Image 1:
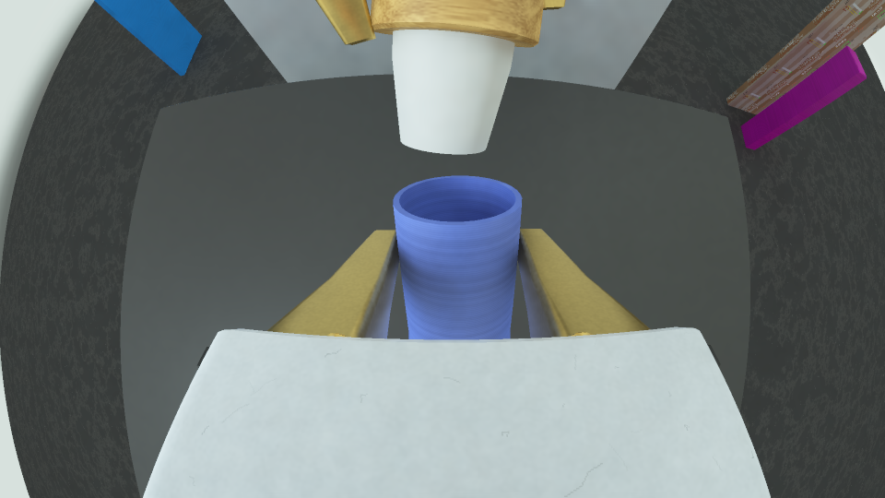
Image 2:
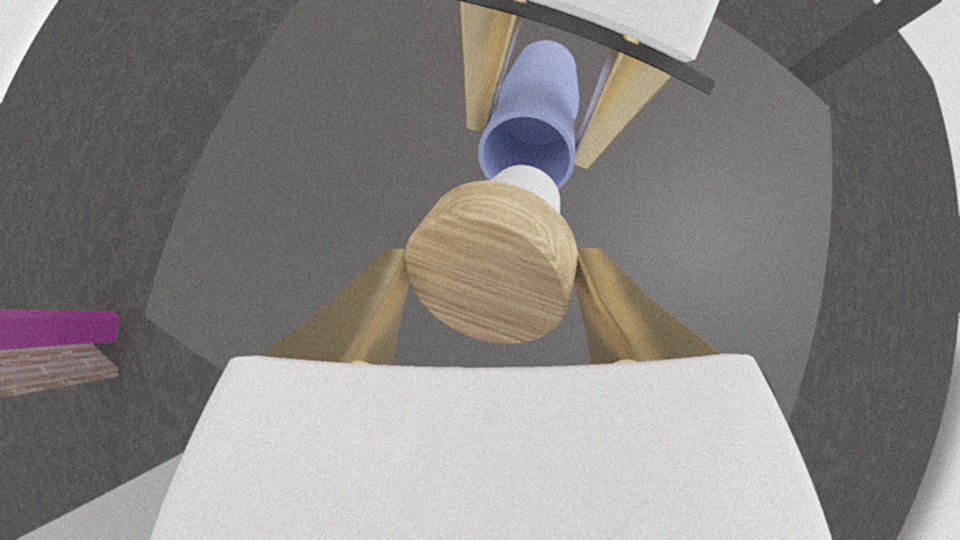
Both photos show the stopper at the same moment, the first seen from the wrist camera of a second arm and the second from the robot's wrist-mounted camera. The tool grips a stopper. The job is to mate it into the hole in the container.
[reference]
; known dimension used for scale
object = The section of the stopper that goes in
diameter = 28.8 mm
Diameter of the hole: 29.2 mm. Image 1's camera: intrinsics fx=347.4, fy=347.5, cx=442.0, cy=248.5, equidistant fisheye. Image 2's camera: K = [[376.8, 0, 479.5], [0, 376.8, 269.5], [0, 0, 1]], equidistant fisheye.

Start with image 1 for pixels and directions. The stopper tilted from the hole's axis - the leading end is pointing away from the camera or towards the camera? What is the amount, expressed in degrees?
0 deg
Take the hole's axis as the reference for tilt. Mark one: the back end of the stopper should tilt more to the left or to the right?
left
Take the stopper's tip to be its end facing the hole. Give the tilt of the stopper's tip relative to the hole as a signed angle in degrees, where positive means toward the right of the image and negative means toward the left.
-7°
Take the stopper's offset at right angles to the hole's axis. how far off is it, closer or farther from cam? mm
farther, 7.4 mm
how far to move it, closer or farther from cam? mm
closer, 7.4 mm
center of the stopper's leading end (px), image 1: x=443, y=142
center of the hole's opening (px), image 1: x=457, y=196
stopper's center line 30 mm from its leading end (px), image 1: x=455, y=26
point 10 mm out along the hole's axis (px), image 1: x=456, y=157
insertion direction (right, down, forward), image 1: [0.04, 0.86, 0.51]
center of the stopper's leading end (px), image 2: x=524, y=197
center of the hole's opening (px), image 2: x=526, y=157
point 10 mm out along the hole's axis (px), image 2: x=522, y=171
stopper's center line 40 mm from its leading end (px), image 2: x=485, y=279
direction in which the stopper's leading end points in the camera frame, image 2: [0.32, -0.63, 0.70]
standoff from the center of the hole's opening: 12.2 mm
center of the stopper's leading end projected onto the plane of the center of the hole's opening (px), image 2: x=528, y=178
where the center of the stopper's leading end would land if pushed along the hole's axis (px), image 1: x=445, y=186
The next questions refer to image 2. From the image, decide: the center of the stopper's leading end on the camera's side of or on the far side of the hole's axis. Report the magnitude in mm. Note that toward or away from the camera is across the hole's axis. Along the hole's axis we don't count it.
far side, 7.7 mm
